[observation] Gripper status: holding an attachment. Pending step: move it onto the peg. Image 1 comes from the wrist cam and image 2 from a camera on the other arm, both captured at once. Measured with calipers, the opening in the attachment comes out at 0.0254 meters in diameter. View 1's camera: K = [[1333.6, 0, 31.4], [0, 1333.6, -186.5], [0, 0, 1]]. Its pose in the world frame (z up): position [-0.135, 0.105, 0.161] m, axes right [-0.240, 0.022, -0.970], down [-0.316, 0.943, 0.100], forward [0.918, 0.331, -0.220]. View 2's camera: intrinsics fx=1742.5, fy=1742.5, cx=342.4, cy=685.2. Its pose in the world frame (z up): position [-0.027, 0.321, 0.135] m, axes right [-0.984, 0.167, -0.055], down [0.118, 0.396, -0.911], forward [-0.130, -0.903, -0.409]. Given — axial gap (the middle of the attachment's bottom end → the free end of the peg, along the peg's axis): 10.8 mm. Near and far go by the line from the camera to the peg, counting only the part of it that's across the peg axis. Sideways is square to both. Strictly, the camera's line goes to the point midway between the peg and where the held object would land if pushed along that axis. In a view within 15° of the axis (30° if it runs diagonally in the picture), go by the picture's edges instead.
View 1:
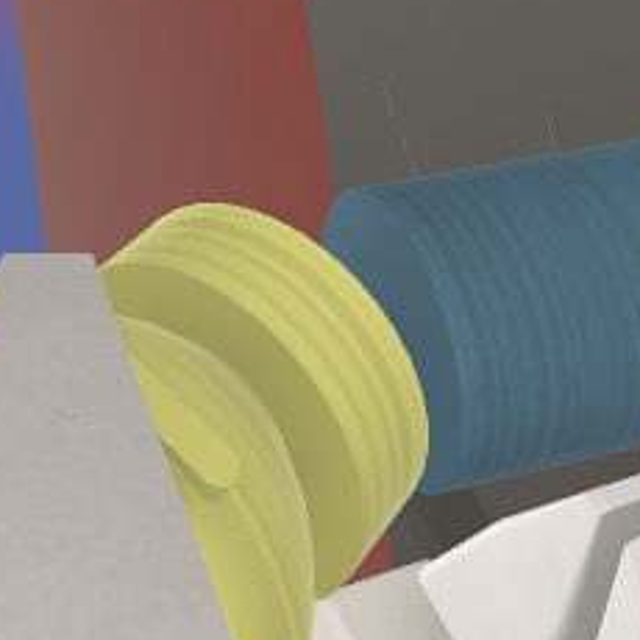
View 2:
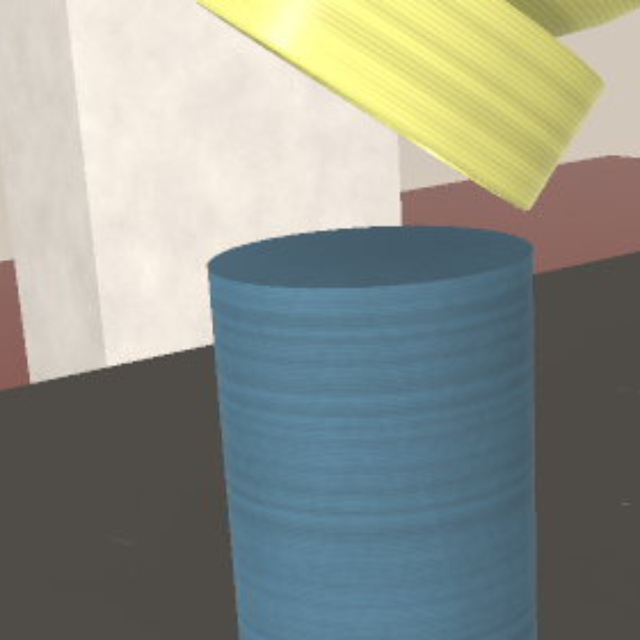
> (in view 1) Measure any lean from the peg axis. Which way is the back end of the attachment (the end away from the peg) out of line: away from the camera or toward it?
Toward it
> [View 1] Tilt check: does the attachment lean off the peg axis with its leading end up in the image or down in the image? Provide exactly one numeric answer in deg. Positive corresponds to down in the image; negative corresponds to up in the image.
-23.5
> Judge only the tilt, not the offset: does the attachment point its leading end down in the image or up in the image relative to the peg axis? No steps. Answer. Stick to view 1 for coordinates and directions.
up
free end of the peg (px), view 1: [384, 336]
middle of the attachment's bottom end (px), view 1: [269, 360]
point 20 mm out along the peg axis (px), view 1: [166, 381]
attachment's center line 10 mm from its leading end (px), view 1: [202, 429]
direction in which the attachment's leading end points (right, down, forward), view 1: [0.66, -0.26, 0.70]
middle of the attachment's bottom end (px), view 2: [362, 108]
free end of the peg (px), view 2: [369, 254]
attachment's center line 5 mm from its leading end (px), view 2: [397, 47]
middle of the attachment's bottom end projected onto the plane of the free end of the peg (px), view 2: [369, 254]
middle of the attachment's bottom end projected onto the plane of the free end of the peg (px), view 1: [384, 336]
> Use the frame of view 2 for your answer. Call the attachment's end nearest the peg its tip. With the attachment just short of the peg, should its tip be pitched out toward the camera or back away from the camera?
Back away from the camera
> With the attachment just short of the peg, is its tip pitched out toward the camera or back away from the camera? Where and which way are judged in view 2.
Out toward the camera
